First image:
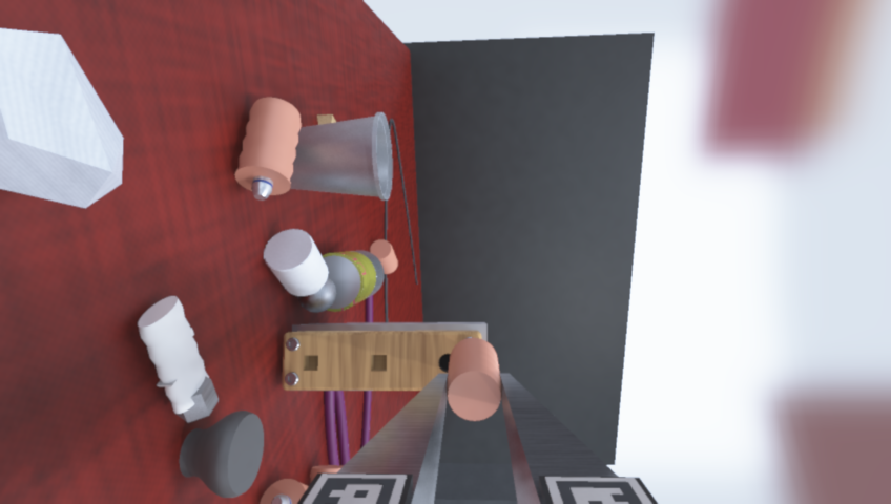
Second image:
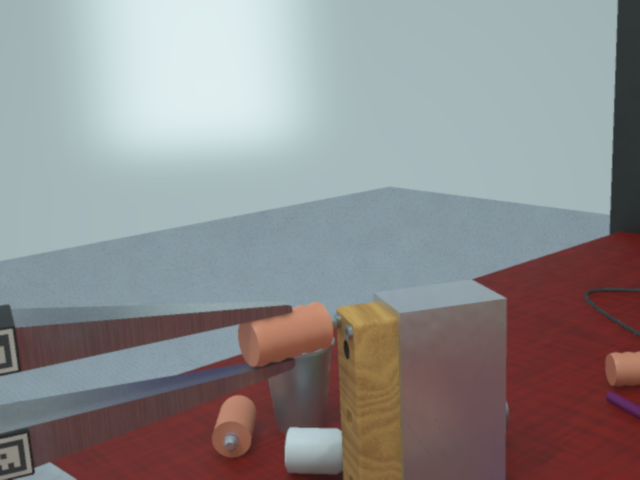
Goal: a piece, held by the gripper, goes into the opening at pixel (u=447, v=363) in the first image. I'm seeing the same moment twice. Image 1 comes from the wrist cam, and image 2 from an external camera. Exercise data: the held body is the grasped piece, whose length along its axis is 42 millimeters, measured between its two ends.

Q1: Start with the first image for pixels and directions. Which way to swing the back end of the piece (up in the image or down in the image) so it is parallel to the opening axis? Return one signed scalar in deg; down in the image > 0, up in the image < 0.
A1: -16
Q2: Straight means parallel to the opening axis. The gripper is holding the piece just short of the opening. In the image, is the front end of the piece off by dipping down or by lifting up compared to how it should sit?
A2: up
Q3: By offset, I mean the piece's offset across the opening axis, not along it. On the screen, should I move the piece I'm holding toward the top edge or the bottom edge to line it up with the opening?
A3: bottom
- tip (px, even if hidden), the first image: (473, 354)
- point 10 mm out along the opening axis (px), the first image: (446, 365)
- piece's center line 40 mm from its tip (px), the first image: (474, 393)
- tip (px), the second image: (334, 322)
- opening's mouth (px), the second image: (346, 349)
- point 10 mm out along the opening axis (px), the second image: (324, 352)
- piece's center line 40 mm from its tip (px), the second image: (252, 342)
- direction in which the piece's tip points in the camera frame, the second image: [0.85, -0.15, 0.50]
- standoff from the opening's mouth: 3.7 mm
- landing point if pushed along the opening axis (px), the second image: (342, 320)
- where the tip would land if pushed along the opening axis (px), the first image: (473, 353)
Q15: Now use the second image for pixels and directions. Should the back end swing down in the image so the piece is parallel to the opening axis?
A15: no
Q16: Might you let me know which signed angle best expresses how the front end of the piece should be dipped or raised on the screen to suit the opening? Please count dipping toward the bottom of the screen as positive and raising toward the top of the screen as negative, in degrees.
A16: +5°
